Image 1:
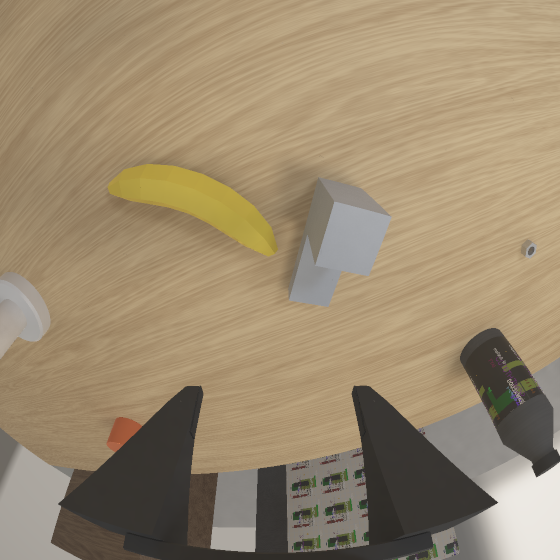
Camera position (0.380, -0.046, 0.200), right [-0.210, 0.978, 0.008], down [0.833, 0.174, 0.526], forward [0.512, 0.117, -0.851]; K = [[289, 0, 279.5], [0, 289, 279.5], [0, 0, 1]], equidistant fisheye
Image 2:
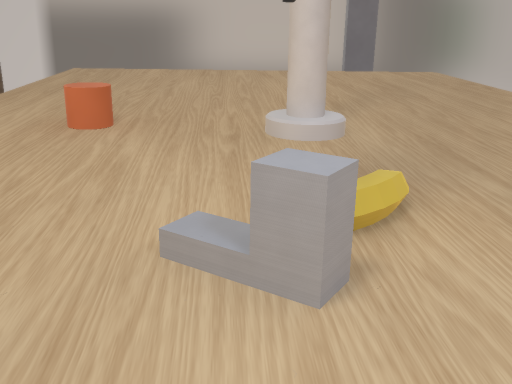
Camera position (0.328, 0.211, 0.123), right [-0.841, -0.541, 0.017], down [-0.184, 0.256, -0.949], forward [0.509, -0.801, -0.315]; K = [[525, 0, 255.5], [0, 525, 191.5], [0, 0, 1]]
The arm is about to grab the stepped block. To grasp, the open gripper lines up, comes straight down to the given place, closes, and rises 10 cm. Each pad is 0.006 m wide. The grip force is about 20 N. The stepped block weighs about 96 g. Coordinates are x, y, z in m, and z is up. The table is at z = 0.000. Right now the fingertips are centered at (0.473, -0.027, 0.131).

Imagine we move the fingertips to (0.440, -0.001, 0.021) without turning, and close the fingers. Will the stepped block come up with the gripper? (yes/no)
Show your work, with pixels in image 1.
Open fingertips: (279, 224) and (368, 225)
Their height above the table: 0.021 m
Way in: clear.
The fingers overlap it by 0.041 m from their tips.
Width at the pads: 0.034 m
Once gripped, the pads press on it head-on.
Weight: about 96 g
Center of mass: (334, 236), 0.007 m horizontally from the middle of where it's gripped
The pads can hold that.
Answer: yes

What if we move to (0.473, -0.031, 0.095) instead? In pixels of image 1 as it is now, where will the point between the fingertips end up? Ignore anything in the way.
(268, 330)
